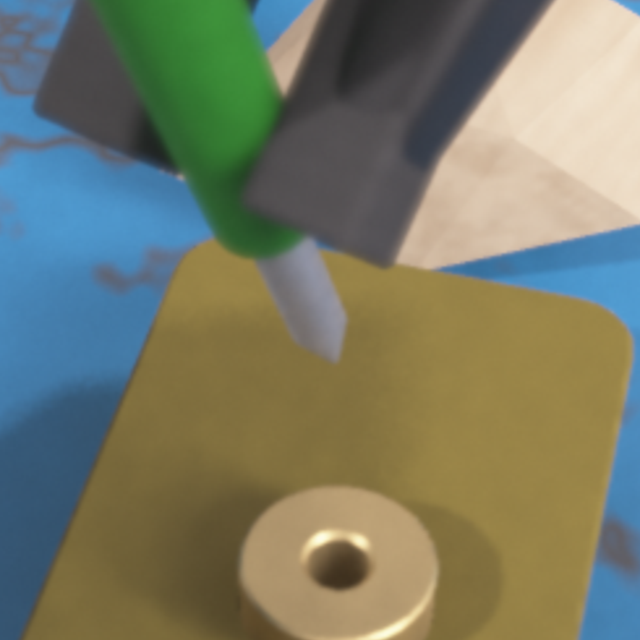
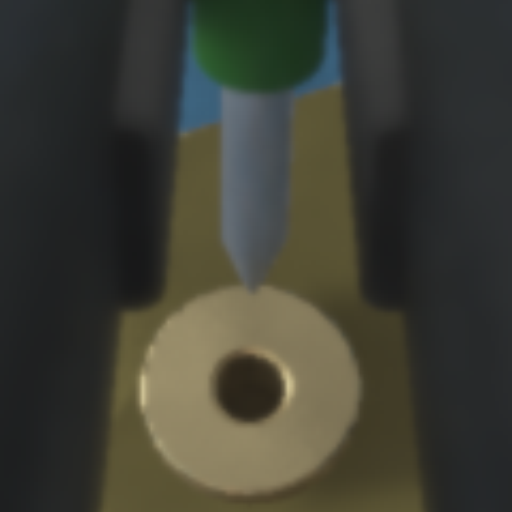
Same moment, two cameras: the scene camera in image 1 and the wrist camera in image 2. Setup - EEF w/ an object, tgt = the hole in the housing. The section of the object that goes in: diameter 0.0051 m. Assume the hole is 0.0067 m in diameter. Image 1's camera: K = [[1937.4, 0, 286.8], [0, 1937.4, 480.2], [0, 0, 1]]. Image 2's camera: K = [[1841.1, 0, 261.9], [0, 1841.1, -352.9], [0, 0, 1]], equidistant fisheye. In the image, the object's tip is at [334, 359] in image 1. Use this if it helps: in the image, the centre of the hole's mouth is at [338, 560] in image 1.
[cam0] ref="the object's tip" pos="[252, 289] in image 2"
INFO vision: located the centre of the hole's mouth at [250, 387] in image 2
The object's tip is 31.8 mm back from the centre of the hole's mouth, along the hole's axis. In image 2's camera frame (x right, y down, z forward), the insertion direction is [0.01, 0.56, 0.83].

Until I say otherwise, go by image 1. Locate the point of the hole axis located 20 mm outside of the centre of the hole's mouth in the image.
[345, 436]
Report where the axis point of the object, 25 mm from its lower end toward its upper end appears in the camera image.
[273, 227]
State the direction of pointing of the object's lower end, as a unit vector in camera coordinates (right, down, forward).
[0.21, 0.36, 0.91]
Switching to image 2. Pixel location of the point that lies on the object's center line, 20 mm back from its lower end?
[257, 125]
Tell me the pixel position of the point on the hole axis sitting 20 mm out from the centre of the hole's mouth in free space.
[246, 341]
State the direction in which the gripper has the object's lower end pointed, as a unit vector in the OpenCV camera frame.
[-0.02, 0.83, 0.56]
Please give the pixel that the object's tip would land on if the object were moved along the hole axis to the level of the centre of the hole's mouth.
[258, 371]
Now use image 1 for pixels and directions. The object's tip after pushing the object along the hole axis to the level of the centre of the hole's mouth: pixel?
[324, 567]
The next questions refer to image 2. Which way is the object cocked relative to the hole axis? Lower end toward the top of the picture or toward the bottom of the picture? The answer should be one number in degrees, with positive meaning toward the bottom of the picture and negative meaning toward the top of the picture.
+22
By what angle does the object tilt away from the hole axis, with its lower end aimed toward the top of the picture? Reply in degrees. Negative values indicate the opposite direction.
-22
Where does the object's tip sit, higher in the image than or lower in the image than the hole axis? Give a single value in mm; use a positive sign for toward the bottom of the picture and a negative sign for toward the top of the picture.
-1.6
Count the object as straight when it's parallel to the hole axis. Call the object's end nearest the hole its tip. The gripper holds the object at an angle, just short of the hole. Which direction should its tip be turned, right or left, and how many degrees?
Right, 2 degrees
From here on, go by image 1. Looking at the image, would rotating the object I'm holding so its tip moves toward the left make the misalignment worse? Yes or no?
No
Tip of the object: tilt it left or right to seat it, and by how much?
Left by 12°
